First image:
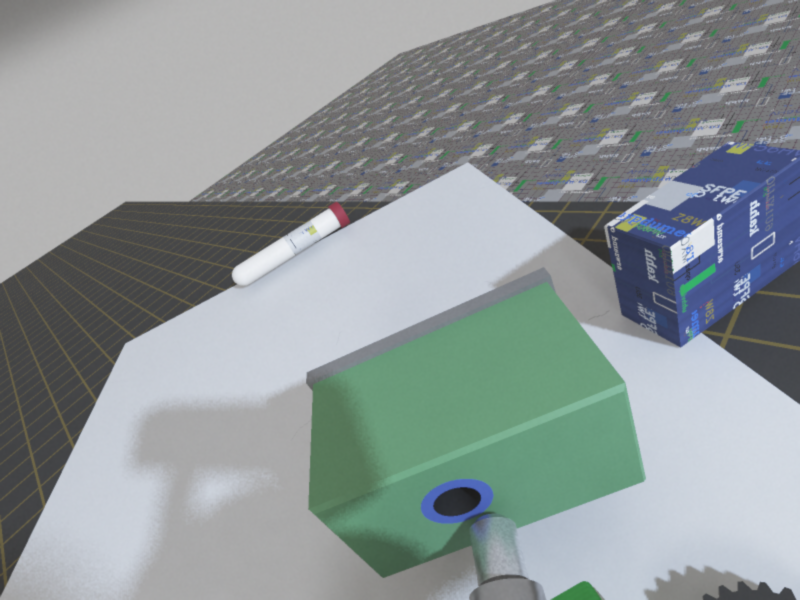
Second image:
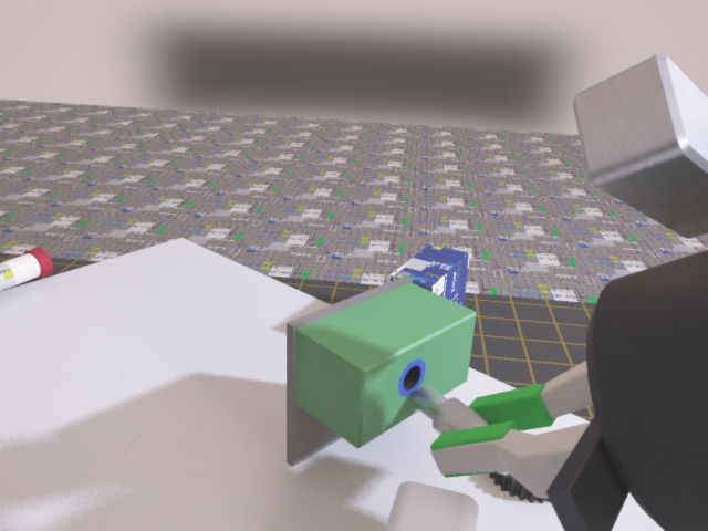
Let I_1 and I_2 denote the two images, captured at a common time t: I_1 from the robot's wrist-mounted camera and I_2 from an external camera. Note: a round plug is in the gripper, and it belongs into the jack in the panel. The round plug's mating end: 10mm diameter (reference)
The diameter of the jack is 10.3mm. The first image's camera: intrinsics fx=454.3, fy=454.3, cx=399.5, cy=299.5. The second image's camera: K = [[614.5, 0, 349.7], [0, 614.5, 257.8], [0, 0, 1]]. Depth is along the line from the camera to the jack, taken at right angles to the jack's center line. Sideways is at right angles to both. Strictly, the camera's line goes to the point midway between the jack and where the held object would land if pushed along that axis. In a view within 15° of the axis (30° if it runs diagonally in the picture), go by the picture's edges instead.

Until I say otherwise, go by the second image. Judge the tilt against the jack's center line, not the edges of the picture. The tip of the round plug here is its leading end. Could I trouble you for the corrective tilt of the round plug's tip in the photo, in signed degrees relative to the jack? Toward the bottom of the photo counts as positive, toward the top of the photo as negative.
+5°
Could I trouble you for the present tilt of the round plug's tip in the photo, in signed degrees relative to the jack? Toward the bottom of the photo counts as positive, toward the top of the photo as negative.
-5°
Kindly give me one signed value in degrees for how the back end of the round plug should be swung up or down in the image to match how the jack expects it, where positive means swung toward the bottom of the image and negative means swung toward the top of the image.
-5°
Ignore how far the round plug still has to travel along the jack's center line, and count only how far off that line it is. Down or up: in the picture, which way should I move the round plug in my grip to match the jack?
up
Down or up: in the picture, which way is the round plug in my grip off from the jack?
down
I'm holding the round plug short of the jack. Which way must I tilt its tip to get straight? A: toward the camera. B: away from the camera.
A
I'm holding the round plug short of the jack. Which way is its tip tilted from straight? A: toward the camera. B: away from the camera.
B
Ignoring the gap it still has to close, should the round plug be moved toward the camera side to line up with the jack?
Yes
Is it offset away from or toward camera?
Away
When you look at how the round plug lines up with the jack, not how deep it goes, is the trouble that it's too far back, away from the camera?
Yes
